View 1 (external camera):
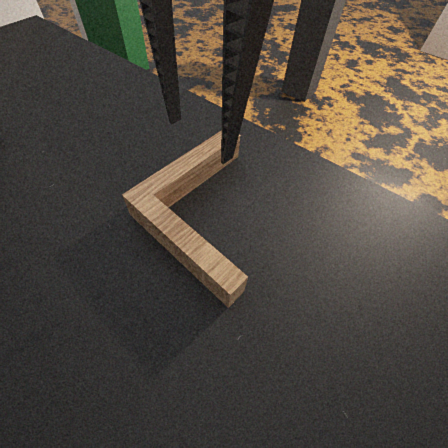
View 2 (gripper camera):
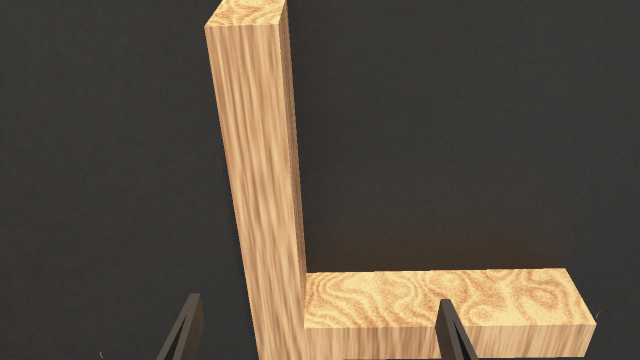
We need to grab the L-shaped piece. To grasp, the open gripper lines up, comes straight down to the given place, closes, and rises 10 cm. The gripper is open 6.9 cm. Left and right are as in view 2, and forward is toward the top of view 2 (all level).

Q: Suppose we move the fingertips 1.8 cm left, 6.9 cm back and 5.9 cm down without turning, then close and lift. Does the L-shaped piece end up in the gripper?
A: No.

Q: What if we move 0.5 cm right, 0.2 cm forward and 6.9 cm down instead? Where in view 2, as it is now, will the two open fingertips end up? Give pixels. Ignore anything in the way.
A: (249, 174) and (419, 178)

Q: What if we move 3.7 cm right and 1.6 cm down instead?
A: (328, 272) and (545, 276)
